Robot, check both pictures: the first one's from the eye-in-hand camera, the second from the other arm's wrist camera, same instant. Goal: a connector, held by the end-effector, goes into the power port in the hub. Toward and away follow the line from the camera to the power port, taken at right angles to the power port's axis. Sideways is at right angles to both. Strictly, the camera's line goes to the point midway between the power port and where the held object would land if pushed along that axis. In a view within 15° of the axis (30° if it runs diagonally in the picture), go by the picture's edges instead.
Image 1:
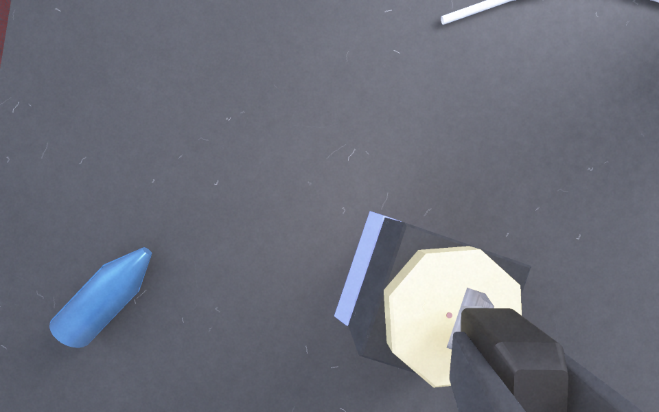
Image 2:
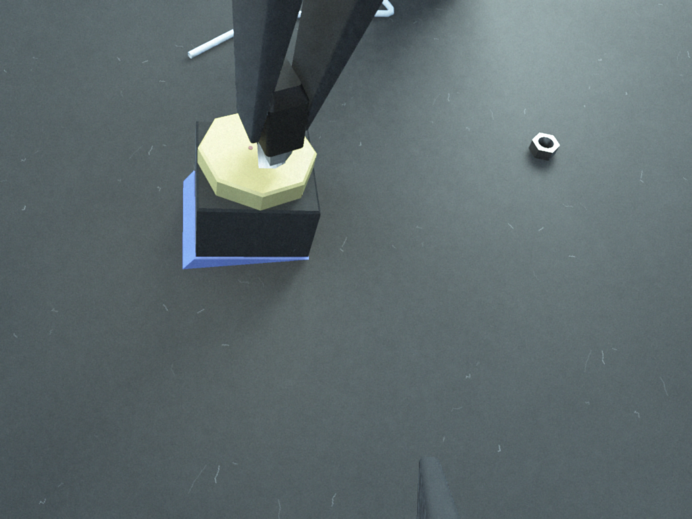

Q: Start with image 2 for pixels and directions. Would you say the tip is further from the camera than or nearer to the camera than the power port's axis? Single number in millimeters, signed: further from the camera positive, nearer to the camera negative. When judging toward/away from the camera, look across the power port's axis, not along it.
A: -3.2
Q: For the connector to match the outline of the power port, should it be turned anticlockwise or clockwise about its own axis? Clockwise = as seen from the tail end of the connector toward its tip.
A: Clockwise
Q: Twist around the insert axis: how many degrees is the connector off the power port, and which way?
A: 18.8°, counterclockwise
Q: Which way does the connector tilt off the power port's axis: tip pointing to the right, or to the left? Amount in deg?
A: Right, 4.1°
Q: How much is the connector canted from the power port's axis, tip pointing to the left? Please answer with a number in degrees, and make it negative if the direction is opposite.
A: -4.1
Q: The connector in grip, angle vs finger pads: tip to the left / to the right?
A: Right
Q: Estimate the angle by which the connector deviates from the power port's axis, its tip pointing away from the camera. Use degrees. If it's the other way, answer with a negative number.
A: 4.7
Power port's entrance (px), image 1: (472, 322)
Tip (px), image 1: (477, 338)
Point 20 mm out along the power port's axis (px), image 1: (502, 345)
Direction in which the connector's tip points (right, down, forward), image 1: [0.03, -0.06, 1.00]
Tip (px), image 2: (272, 143)
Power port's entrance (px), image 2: (270, 149)
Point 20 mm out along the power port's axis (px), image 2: (276, 113)
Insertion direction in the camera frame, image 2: [-0.21, 0.55, 0.81]
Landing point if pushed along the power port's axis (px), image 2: (270, 154)
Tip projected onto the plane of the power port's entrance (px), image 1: (468, 331)
